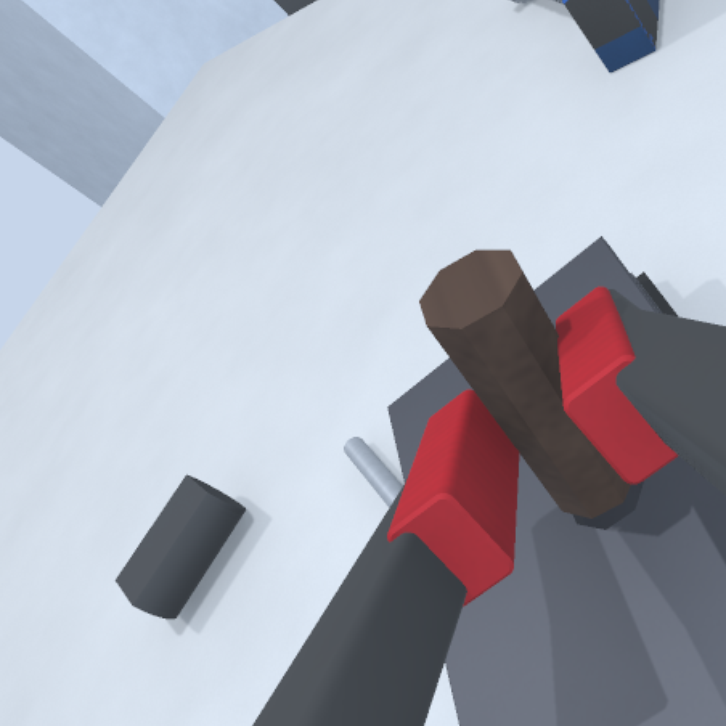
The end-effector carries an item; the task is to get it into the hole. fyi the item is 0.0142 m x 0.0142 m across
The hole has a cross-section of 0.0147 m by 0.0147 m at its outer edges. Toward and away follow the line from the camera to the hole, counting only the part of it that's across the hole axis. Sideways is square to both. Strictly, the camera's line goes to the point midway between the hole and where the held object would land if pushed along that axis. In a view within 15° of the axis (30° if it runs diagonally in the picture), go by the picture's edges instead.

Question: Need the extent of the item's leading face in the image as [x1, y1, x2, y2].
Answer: [553, 443, 634, 517]
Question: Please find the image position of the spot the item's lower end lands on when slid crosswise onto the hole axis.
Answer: [596, 480]
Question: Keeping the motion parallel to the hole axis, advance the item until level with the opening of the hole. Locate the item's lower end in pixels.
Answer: [600, 485]
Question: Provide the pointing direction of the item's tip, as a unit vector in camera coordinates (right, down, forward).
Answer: [0.42, 0.64, 0.64]
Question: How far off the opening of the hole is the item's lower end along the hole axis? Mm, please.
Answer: 3 mm
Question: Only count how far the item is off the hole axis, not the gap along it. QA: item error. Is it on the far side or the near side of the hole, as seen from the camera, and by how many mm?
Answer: Far side, 1 mm
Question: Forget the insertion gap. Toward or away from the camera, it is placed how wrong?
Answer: Too far away from the camera
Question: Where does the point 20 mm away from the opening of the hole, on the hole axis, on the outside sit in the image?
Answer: [540, 435]
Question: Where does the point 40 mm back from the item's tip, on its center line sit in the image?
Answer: [493, 324]
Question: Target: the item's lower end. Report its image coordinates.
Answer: [593, 479]
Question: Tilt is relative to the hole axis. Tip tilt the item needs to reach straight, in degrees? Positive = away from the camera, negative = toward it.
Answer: -3°
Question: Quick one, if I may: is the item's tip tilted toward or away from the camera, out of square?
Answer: Away
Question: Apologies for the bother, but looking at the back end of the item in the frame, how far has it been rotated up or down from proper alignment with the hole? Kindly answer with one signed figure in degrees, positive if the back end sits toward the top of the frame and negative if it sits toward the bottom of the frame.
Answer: +11°
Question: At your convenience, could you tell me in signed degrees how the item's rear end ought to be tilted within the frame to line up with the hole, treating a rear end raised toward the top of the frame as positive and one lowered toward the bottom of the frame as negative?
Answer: -11°
